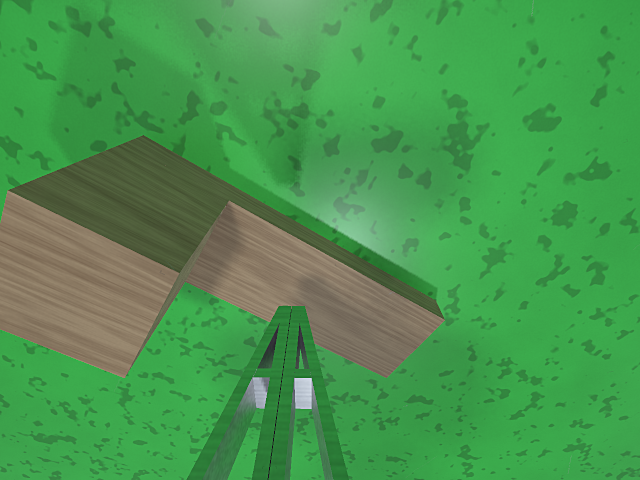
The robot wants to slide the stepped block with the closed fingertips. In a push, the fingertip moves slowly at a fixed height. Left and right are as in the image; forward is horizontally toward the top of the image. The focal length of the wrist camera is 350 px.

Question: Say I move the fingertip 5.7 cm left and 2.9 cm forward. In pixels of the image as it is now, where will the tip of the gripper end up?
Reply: [104, 243]

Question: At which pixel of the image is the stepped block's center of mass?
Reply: [215, 262]

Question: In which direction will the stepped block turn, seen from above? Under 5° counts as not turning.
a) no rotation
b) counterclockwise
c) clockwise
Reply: b
